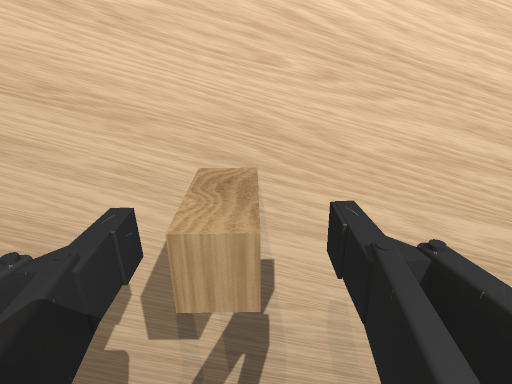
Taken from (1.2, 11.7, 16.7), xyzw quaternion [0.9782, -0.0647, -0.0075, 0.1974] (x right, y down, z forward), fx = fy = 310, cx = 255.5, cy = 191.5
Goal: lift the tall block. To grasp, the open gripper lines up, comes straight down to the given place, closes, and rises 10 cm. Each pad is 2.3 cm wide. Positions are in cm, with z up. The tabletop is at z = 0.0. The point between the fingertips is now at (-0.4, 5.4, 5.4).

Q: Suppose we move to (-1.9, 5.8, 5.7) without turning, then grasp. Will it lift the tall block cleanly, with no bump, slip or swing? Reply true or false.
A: true
